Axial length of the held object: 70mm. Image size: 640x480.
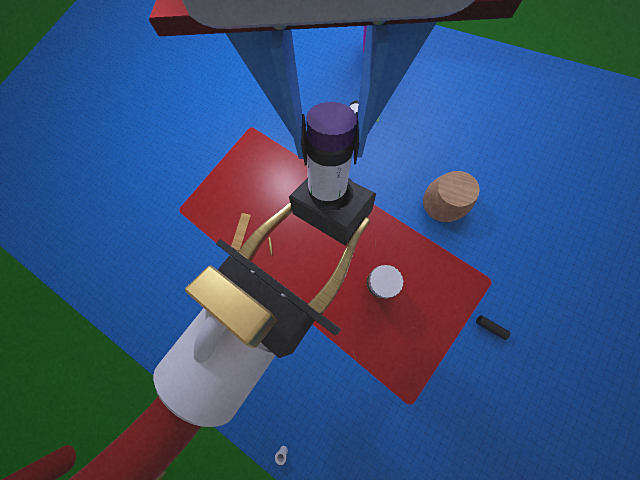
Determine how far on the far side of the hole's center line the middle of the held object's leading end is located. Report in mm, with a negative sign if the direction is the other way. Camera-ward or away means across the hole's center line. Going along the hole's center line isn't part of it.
-1
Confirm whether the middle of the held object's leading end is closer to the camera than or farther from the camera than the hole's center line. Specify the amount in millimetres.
closer, 1 mm
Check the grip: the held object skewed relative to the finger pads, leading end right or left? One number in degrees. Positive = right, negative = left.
-3
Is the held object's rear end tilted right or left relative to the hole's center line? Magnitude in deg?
right, 3°
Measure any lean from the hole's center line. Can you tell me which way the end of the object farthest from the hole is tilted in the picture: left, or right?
Right
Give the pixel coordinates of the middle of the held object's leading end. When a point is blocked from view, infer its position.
(327, 191)
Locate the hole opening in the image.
(332, 193)
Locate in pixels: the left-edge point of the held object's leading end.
(310, 191)
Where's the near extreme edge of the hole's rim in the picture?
(332, 208)
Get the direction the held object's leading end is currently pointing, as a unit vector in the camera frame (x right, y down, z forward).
[-0.01, 0.45, 0.89]
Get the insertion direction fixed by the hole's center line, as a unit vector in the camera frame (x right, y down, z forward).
[0.05, 0.49, 0.87]
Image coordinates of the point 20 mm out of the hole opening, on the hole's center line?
(331, 176)
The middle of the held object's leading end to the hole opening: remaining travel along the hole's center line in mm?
4 mm
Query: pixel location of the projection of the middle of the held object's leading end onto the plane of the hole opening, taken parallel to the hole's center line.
(327, 194)
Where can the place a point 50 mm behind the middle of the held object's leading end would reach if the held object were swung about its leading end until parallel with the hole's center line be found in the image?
(325, 142)
